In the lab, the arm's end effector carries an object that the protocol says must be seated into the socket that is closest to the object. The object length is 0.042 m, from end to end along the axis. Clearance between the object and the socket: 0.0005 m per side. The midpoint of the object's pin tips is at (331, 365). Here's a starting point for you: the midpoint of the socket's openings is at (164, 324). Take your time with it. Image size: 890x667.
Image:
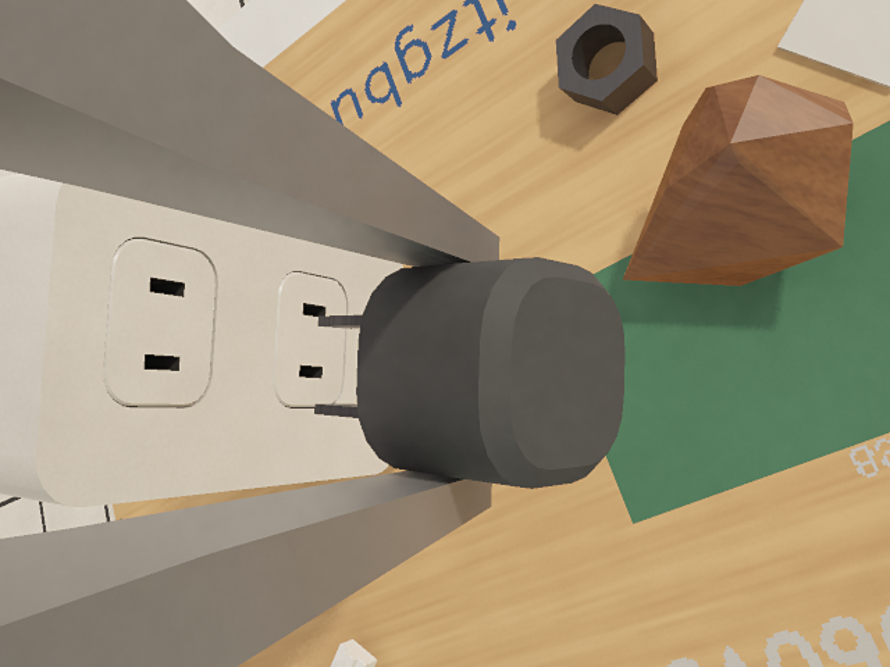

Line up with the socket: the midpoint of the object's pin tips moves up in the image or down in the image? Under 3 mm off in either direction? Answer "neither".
up
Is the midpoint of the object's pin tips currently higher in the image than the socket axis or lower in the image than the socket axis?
lower
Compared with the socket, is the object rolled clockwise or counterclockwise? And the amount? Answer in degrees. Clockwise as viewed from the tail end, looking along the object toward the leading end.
1° counterclockwise
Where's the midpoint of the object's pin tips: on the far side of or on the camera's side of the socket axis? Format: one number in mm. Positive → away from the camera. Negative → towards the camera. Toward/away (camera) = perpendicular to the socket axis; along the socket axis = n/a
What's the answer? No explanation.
1.8
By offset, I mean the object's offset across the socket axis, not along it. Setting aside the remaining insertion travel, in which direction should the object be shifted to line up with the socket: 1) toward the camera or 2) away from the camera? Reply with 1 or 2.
1
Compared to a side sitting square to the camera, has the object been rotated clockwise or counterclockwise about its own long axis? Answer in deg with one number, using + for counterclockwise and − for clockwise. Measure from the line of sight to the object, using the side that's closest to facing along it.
0
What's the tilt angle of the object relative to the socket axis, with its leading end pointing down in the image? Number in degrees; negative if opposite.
0
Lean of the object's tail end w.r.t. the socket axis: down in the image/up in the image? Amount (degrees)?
0°
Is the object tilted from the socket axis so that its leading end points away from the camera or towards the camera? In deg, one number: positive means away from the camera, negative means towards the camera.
11
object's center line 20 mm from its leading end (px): (430, 368)
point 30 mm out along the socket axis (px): (301, 325)
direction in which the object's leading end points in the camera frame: [-0.74, 0.00, 0.67]
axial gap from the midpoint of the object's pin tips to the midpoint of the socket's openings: 34.3 mm
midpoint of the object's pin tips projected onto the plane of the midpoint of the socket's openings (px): (172, 360)
